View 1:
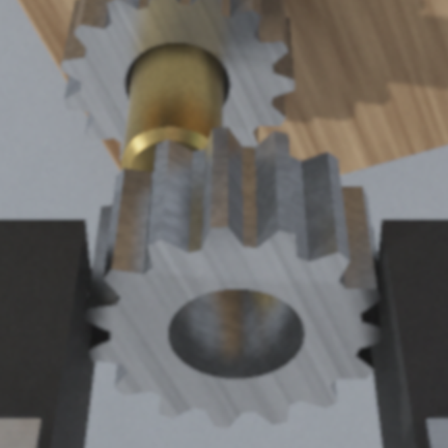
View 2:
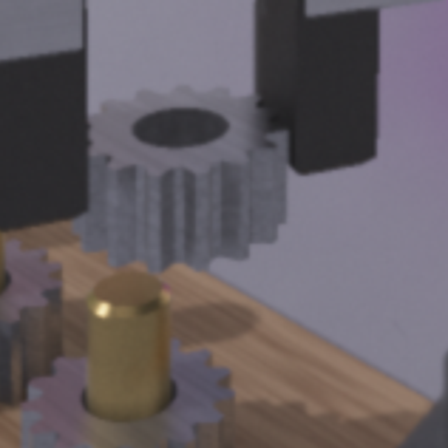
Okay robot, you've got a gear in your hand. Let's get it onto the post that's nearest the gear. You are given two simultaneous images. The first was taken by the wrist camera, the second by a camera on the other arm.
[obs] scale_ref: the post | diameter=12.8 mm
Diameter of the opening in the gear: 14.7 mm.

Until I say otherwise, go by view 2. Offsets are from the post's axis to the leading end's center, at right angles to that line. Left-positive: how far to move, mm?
7.9 mm
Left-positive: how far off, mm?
-7.9 mm
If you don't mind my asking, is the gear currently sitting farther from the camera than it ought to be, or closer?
farther
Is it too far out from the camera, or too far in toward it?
Too far out from the camera, 1.7 mm.
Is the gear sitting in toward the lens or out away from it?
out
